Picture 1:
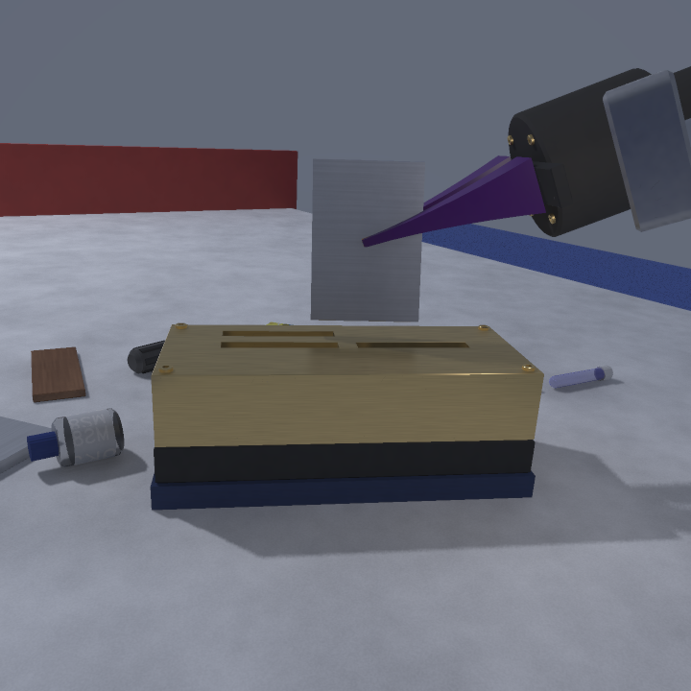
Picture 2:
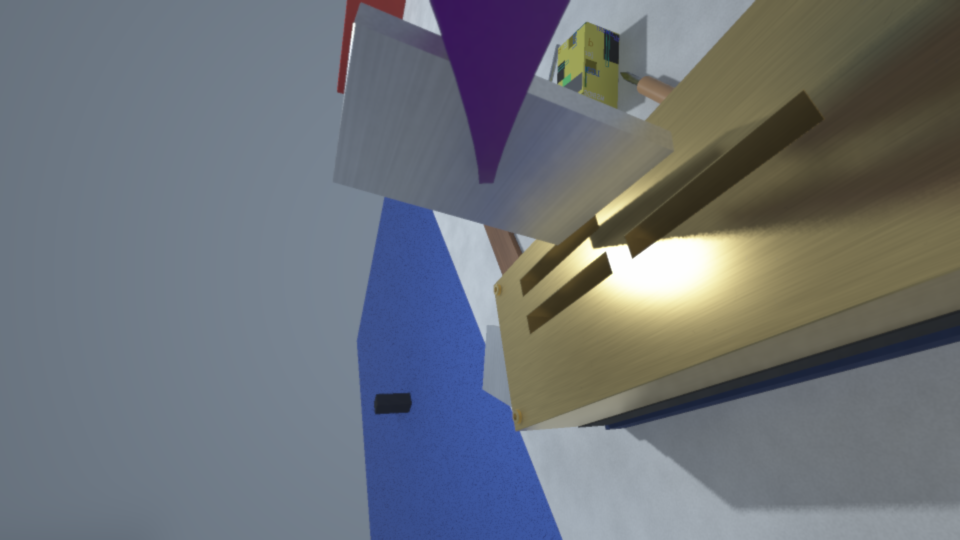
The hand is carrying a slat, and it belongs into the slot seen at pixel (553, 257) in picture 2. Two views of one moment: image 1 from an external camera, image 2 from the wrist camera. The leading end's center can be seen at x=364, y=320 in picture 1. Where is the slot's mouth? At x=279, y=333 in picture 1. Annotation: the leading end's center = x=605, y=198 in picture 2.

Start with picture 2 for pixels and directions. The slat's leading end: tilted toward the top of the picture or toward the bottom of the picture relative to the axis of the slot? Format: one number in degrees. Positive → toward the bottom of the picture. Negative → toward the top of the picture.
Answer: 8
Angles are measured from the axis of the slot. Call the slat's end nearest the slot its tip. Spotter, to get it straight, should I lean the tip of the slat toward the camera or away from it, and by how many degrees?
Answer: Away from the camera, 6°
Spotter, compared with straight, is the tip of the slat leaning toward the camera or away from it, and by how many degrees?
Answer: Toward the camera, 6°
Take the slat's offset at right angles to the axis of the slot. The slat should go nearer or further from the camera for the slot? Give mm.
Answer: Further, 37.1 mm.
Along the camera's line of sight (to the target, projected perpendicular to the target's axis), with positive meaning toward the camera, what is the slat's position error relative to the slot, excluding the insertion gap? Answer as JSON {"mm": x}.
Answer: {"mm": 37.1}
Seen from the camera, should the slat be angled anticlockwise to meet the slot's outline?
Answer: Yes
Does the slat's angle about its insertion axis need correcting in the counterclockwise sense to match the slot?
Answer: Yes.
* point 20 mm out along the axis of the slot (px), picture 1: x=279, y=296
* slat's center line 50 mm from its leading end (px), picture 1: x=367, y=222
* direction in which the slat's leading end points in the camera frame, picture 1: [-0.02, 0.99, 0.16]
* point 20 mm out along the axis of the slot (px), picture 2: x=510, y=252
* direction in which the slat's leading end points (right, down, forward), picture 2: [0.92, 0.23, 0.31]
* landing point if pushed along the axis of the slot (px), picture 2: x=627, y=202
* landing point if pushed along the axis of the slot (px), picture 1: x=363, y=336
